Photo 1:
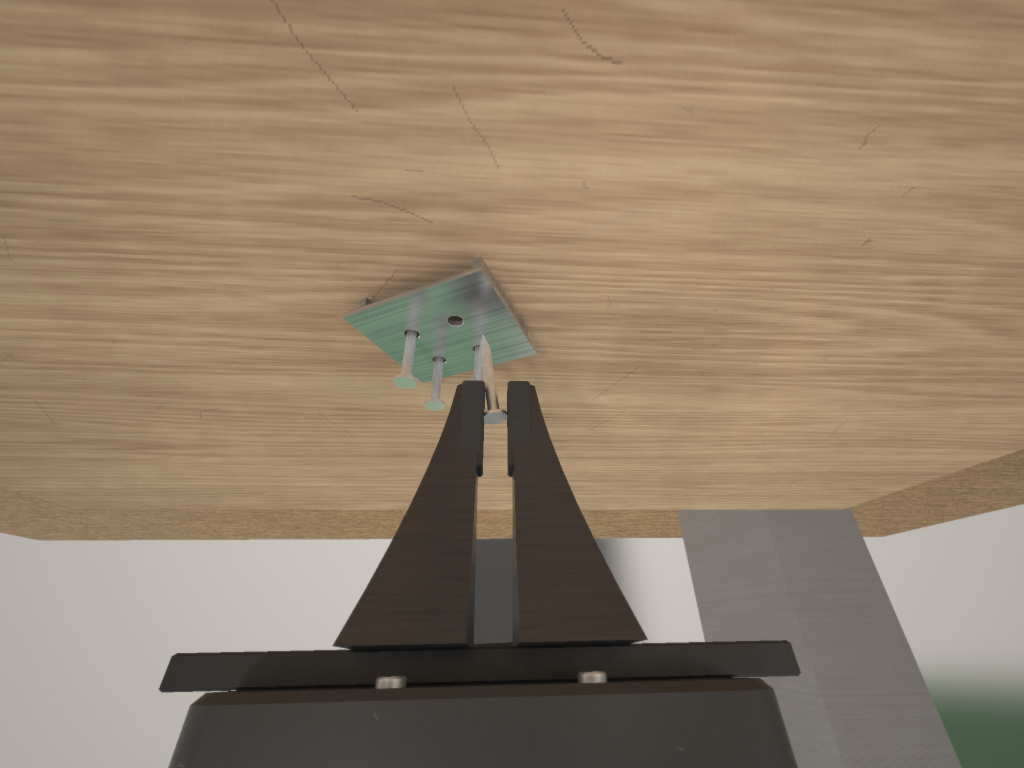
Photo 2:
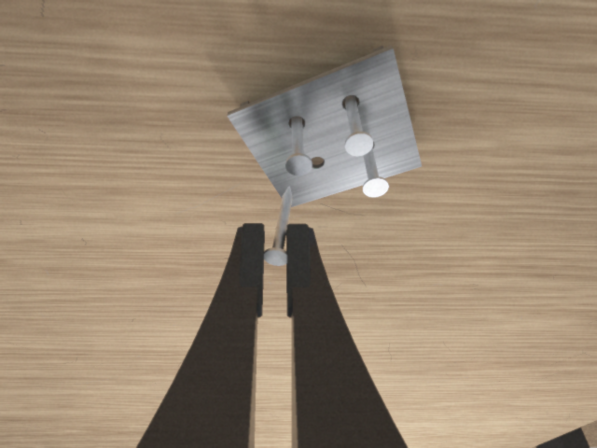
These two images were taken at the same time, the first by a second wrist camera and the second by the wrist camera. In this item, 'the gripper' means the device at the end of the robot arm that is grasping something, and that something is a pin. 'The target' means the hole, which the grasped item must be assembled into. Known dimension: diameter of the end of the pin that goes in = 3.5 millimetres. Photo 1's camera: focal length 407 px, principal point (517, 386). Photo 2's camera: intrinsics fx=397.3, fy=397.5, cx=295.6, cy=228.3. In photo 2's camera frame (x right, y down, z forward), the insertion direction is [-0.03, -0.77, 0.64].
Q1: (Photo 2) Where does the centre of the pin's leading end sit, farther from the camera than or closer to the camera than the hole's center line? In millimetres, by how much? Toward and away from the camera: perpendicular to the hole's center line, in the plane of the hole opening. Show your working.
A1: Photo 2: tip at (289, 186), hole at (317, 162)
Photo 1: tip at (482, 335), hole at (455, 321)
Let g be the gap along the axis, d the offset away from photo 2's camera, and s the offset to the right in photo 2
s ≈ -10.0 mm
In photo 2 it looks 7.0 mm out along the axis: 0.66 g + 0.75 d + 0.04 s = 7.0
In photo 1 it looks 3.5 mm out along the axis: 0.77 g - 0.62 d + 0.15 s = 3.5
Solving: g = 8.5 mm, d = 2.4 mm
Answer: farther, 2.4 mm
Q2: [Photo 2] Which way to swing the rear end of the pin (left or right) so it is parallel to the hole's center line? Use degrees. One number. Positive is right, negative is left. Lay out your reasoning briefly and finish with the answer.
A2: Tip at (289, 186)
30 mm back along its center line: (276, 256)
If it were straight, that would be at (290, 257)
The difference has a component of 14.2 px left
At about 3.39 px/mm, that's 14.2 / 3.39 = 4.2 mm
Its rear end leans asin(4.2 / 30) = 8° that way, so its tip points right
Answer: 8
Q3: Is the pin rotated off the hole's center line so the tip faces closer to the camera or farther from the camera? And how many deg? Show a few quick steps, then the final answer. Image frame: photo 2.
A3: If it were straight, the pin would be seen about 44° from end-on
It's seen about 44° from end-on
Its rear end leans 44 - 44 = 0°
Answer: 0°
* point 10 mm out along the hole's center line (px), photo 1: (453, 344)
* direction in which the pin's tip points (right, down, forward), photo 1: [-0.16, -0.85, 0.50]
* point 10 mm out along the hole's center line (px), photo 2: (318, 182)
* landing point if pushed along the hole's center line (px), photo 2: (289, 169)
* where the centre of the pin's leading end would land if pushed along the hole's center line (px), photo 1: (483, 315)
